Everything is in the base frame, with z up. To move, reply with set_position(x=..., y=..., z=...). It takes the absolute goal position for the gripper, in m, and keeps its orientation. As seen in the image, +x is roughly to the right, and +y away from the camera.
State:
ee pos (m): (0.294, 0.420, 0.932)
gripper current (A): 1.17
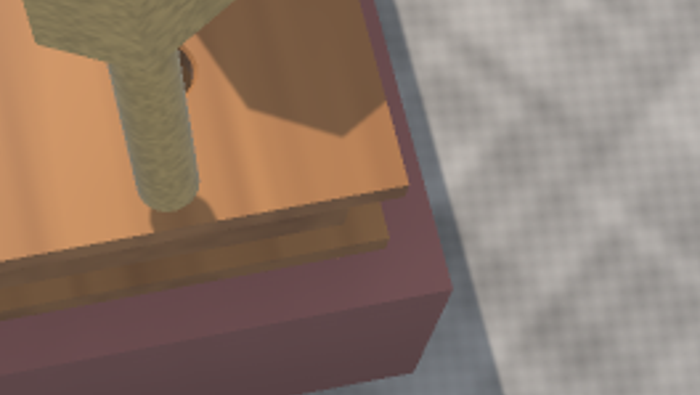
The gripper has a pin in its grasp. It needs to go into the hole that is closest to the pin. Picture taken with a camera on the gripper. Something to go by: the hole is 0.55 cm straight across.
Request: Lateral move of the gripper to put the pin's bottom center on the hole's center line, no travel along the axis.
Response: set_position(x=0.294, y=0.431, z=0.932)

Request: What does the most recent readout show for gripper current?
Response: 1.17 A
